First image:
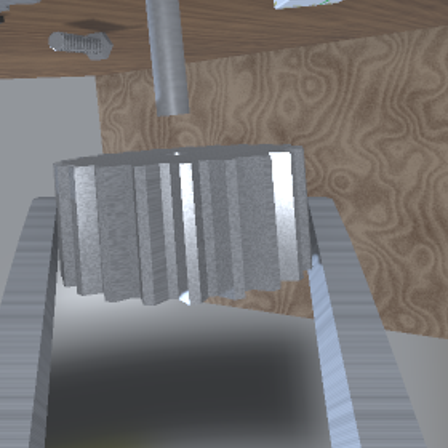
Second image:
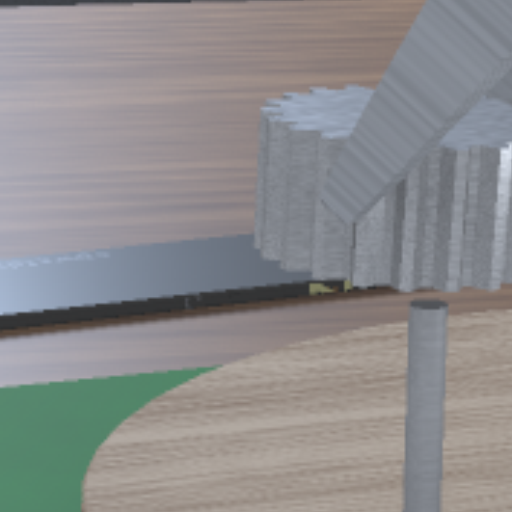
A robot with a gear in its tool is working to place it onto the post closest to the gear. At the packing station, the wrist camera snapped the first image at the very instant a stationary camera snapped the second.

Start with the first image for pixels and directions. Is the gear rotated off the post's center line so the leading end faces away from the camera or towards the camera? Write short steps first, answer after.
Leading end at [176, 153]
20 mm back along its center line: [183, 251]
If it were straight, that would be at [186, 250]
The difference has a component of 0.8 px towards the camera
At about 1.3 px/mm, that's 0.8 / 1.3 = 0.6 mm
Its back end leans asin(0.6 / 20) = 2° that way, so its leading end points away from the camera
=> away

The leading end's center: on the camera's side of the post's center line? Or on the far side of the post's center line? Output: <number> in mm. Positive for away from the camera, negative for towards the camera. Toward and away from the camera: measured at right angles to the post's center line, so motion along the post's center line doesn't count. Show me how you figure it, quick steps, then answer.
The first image: leading end at [176, 153], post at [173, 114]
The second image: leading end at [406, 253], post at [428, 304]
Let g be the gap along the axis, d the offset away from the first image's camera, and s the offset to the right in the first image
s ≈ -0.1 mm
In the first image it looks 8.0 mm out along the axis: 1.0 g - 0.03 d = 8.0
In the second image it looks -3.9 mm across the axis (right is positive): -0.95 d - 0.31 s = -3.9
Solving: g = 8.1 mm, d = 4.1 mm
=> +4.1

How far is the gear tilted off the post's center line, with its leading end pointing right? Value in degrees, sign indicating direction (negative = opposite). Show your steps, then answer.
Leading end at [176, 153]
20 mm back along its center line: [183, 251]
If it were straight, that would be at [186, 250]
The difference has a component of 2.8 px left
At about 4.9 px/mm, that's 2.8 / 4.9 = 0.6 mm
Its back end leans asin(0.6 / 20) = 2° that way, so its leading end points right
=> +2
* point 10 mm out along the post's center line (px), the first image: [178, 165]
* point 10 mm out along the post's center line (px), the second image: [430, 244]
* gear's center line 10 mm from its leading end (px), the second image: [410, 193]
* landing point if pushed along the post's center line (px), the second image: [404, 301]
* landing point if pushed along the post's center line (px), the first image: [172, 114]

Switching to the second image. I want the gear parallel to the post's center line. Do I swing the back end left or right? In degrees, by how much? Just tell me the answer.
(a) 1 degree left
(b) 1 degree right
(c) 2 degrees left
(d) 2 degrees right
c
